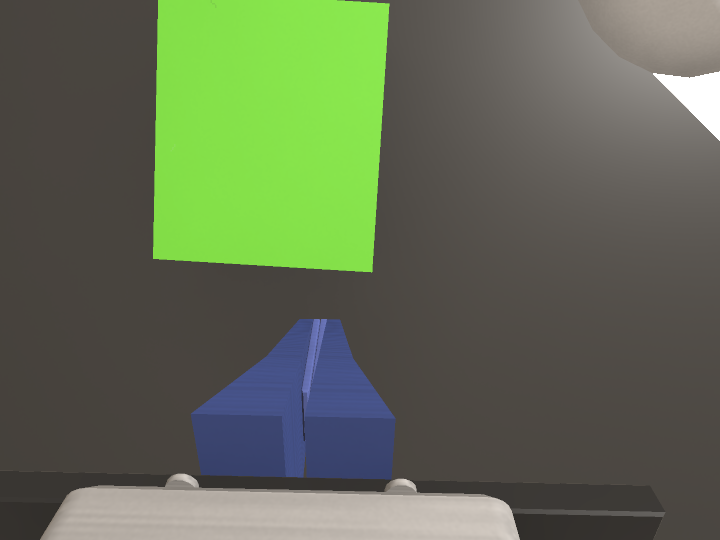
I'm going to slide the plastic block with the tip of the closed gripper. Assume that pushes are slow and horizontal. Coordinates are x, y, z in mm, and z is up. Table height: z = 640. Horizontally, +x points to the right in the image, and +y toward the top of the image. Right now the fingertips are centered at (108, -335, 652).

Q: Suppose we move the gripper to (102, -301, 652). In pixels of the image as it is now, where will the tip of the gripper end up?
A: (296, 212)

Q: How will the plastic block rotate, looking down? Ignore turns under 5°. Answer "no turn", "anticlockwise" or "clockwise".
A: no turn

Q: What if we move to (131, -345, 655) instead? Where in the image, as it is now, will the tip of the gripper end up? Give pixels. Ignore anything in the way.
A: (411, 384)
